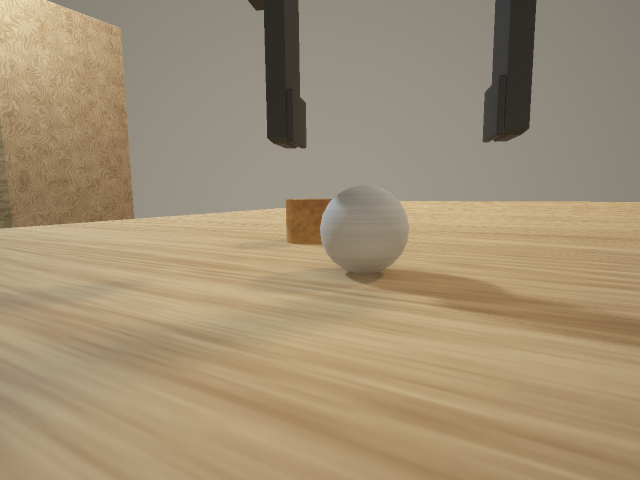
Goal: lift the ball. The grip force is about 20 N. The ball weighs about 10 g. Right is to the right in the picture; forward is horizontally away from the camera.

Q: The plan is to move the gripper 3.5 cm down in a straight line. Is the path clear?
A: Yes
